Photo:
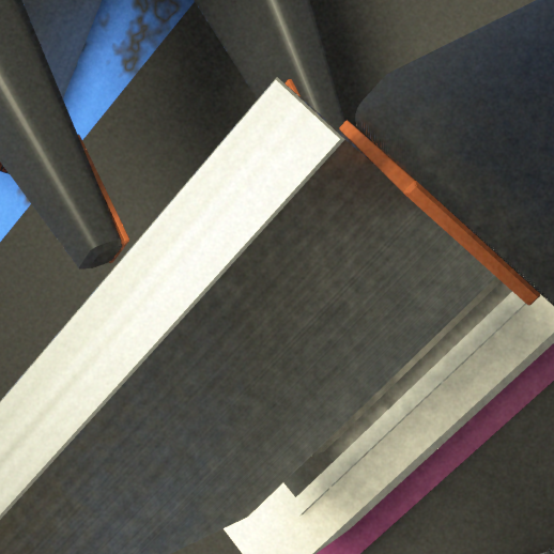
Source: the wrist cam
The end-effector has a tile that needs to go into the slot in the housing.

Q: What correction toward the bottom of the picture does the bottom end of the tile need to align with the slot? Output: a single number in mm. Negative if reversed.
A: 0.0
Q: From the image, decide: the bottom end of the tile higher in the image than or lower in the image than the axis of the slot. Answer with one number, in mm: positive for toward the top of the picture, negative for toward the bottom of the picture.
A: 0.0
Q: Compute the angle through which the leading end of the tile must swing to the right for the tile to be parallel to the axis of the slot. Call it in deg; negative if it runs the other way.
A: 0
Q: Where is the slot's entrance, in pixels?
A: (389, 382)
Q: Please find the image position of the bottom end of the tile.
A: (354, 388)
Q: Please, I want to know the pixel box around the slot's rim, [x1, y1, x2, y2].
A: [273, 257, 519, 497]
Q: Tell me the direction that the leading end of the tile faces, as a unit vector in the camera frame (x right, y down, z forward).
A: [0.44, 0.08, 0.90]
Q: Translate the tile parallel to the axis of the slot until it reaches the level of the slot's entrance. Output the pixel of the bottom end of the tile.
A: (388, 383)
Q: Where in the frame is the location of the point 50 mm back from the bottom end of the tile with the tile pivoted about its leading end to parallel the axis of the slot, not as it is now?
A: (247, 405)
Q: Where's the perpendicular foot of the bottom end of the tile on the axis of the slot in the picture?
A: (355, 388)
